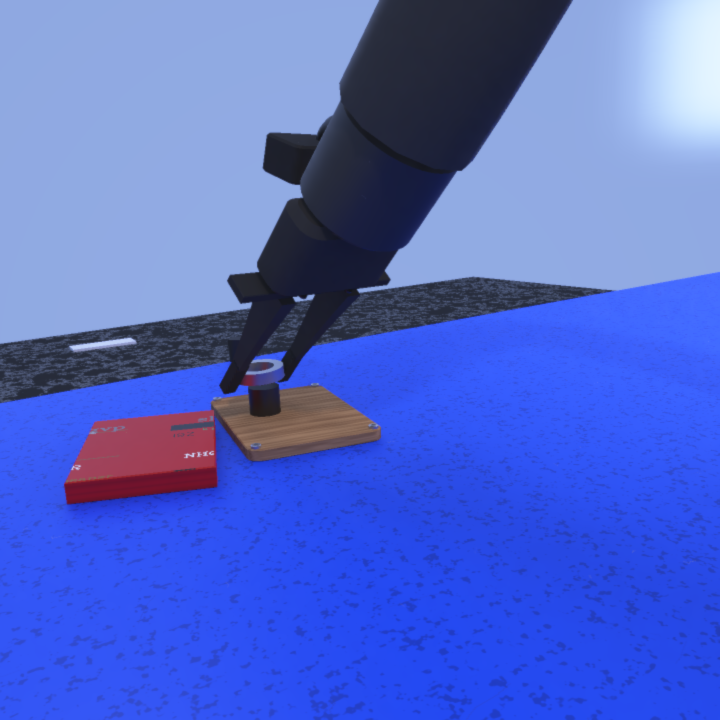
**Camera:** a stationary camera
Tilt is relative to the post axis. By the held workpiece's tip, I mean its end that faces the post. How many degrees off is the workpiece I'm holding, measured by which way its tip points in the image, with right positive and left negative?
2°
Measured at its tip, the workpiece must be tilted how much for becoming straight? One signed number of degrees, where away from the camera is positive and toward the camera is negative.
-4°
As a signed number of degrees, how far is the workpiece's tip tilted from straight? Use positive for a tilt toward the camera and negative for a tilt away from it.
-4°
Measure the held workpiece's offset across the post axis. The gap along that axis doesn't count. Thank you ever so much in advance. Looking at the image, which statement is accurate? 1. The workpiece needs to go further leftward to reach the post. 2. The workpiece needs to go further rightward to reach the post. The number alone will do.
2
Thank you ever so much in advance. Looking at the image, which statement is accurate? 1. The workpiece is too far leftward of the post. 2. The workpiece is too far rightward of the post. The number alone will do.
1
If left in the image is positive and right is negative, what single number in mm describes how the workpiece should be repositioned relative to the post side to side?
-2.3 mm
